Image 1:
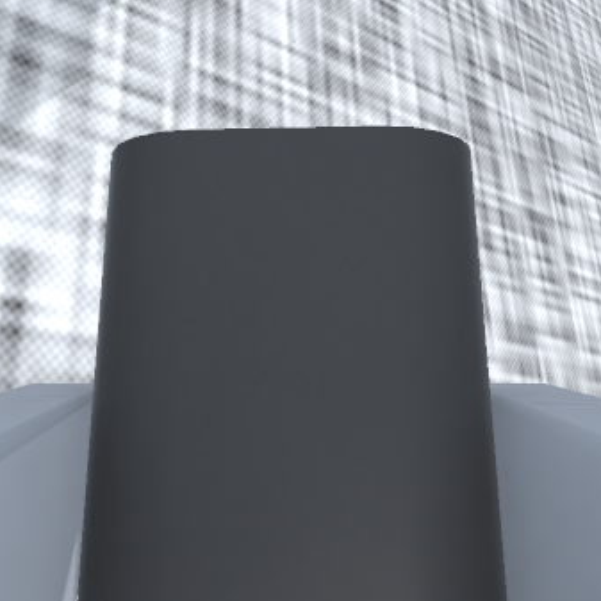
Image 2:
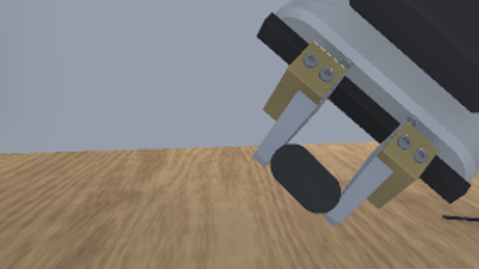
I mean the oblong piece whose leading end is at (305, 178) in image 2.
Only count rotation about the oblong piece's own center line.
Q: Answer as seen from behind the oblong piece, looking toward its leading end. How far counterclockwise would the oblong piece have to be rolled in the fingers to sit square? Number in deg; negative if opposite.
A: -4.2

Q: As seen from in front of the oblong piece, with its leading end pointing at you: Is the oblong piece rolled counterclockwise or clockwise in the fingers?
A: Clockwise

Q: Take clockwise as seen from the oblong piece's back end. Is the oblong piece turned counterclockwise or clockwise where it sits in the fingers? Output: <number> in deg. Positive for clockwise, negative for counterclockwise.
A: -4.2

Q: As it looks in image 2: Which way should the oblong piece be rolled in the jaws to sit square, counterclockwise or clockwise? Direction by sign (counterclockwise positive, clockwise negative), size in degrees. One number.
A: 4.2
